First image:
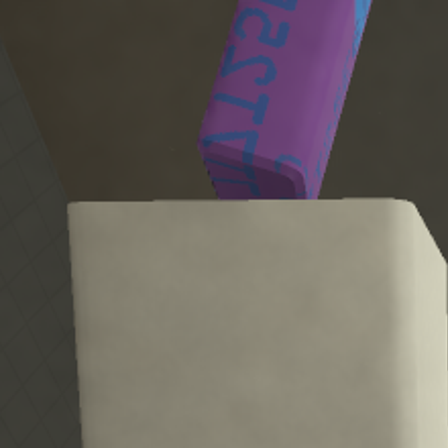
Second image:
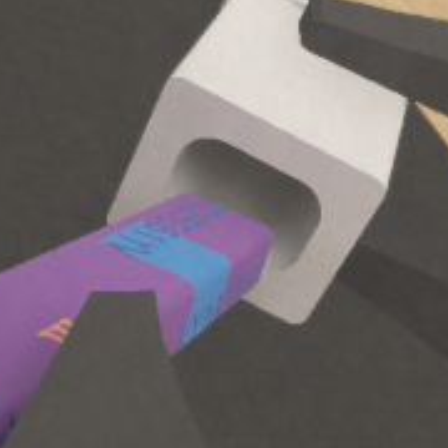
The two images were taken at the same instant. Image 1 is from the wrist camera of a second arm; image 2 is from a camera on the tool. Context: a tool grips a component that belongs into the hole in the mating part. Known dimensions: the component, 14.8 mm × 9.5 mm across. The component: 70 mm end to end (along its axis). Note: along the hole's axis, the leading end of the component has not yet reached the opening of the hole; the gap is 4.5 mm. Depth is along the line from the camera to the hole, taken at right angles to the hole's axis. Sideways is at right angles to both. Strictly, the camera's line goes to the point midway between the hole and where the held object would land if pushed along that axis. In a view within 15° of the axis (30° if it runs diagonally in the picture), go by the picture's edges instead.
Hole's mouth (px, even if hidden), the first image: (291, 240)
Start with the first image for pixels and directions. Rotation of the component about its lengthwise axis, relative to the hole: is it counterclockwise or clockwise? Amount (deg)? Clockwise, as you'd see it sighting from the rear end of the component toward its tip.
Counterclockwise, 10°
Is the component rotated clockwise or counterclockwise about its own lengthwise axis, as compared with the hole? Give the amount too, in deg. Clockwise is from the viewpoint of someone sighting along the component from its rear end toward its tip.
Counterclockwise, 10°
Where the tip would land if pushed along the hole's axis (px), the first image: (258, 242)
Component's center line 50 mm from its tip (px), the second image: (40, 349)
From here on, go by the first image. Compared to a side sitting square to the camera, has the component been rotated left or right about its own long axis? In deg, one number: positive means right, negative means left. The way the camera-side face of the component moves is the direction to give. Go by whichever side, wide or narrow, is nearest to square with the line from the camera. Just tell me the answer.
-12
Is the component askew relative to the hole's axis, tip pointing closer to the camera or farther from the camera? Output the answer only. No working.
Closer
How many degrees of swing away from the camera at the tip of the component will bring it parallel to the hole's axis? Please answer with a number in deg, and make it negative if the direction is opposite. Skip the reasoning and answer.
8
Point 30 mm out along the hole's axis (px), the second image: (179, 331)
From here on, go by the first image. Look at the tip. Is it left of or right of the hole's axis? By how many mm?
Left, 3.1 mm
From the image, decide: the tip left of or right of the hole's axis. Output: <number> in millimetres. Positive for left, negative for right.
3.1
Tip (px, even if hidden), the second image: (217, 239)
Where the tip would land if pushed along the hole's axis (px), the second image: (225, 223)
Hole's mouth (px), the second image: (239, 207)
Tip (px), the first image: (256, 194)
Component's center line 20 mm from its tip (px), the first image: (309, 6)
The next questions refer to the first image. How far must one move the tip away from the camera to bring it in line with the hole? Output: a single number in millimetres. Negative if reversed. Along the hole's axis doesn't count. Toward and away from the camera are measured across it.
-1.5
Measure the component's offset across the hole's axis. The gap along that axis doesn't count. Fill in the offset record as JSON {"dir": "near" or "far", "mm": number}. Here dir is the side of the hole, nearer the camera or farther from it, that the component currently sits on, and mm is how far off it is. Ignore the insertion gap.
{"dir": "far", "mm": 1.5}
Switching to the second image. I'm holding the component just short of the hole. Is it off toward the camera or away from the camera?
It's off away from the camera.
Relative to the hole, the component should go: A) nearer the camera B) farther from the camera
A
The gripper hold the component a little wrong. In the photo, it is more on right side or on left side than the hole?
Left side
